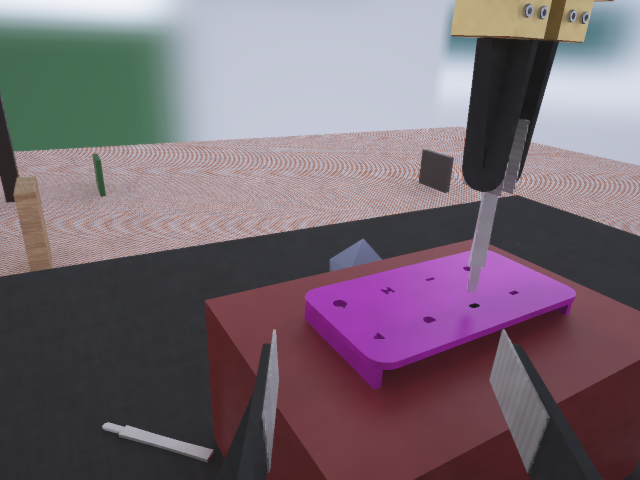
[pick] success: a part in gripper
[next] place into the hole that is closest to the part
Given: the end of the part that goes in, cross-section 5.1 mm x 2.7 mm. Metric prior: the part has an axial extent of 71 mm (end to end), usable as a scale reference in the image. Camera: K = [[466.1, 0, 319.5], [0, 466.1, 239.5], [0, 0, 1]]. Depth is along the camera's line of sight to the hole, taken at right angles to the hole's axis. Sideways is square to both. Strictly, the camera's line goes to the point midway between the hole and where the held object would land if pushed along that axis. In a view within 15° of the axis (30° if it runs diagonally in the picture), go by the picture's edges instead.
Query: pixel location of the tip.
[471, 291]
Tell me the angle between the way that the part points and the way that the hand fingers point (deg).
0
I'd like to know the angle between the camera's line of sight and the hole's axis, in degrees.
62
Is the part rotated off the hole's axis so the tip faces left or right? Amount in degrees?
1 deg left
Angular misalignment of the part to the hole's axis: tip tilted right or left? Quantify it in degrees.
1 deg left
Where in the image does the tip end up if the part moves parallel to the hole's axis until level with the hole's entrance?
[468, 304]
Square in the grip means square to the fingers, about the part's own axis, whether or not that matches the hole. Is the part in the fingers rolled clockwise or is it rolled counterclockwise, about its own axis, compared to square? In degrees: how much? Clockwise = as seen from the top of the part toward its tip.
Unclear from this view: somewhere between 31 deg clockwise and 10 deg counterclockwise. A closer look or another angle would help.
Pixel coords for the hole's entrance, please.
[474, 305]
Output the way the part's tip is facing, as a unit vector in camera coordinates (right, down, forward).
[-0.05, 0.92, 0.39]
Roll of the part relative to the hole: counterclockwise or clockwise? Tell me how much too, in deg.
Unclear from this view: somewhere between 54 deg clockwise and 13 deg clockwise. I'd look again from closer, or from another side.
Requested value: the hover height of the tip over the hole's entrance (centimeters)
0.7
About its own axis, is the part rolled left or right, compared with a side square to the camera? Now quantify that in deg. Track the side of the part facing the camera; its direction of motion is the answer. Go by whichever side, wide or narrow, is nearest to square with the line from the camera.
Hard to tell from this view: somewhere between 1 deg right and 42 deg right. I'd look again from closer, or from another side.
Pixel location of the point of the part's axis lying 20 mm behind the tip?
[478, 252]
